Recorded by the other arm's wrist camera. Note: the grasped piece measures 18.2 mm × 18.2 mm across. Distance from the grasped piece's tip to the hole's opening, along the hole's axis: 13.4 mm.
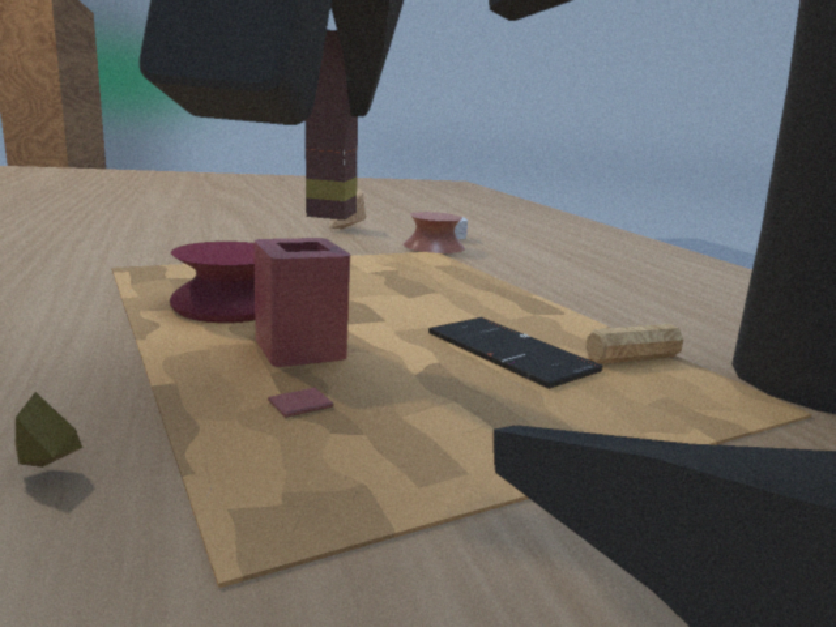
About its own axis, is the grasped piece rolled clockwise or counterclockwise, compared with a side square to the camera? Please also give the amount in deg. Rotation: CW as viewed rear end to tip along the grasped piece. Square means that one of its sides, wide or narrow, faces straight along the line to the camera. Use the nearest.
clockwise, 19°
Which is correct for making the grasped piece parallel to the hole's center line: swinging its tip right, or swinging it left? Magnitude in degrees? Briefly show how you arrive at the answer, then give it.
Tip at (331, 214)
50 mm back along its center line: (332, 101)
If it were straight, that would be at (334, 101)
The difference has a component of 2.6 px left
At about 2.31 px/mm, that's 2.6 / 2.31 = 1.1 mm
Its rear end leans asin(1.1 / 50) = 1° that way, so its tip points right
Answer: left, 1°
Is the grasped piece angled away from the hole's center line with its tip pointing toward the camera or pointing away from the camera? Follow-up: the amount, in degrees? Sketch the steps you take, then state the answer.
If it were straight, the grasped piece would be seen about 81° from end-on
It's seen about 78° from end-on
Its rear end leans 81 - 78 = 3° toward the camera, so its tip points away from the camera
Answer: away, 3°
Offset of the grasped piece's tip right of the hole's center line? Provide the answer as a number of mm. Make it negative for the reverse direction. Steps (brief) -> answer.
Tip at (331, 214), hole at (302, 246)
Gap along the axis ≈ 13.4 mm
Pushed straight in, it lands at (331, 243)
Its miss has a component of 28.2 px right
Scale that way ≈ 2.2 px/mm
Offset = 28.2 / 2.2 = 12.8 mm
Answer: 12.8
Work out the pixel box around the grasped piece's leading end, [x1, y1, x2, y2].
[306, 209, 356, 220]
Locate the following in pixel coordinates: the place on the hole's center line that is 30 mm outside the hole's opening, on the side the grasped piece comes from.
(303, 179)
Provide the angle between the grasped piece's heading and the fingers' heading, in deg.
20°
